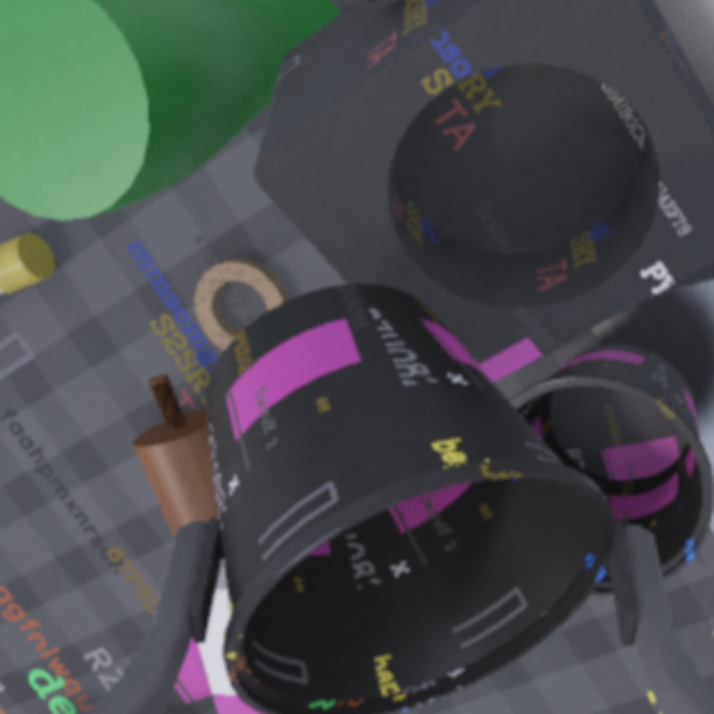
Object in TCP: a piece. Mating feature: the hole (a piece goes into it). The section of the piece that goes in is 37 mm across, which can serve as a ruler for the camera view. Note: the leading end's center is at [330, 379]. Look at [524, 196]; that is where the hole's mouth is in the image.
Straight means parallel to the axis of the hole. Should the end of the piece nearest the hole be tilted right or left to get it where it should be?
right
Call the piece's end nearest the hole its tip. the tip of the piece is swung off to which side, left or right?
left
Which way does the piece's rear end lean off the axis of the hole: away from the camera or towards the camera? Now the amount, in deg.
Away, 10°
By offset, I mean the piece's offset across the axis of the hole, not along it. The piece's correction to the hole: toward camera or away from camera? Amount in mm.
Toward camera, 21.6 mm.
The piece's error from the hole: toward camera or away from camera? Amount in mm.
Away from camera, 21.6 mm.
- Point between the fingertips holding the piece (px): [417, 533]
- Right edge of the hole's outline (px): [659, 198]
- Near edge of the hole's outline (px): [533, 63]
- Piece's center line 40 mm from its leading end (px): [425, 597]
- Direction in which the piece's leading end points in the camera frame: [-0.38, -0.72, 0.58]
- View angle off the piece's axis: 49°
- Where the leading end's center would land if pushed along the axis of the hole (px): [337, 313]
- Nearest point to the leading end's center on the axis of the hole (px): [532, 257]
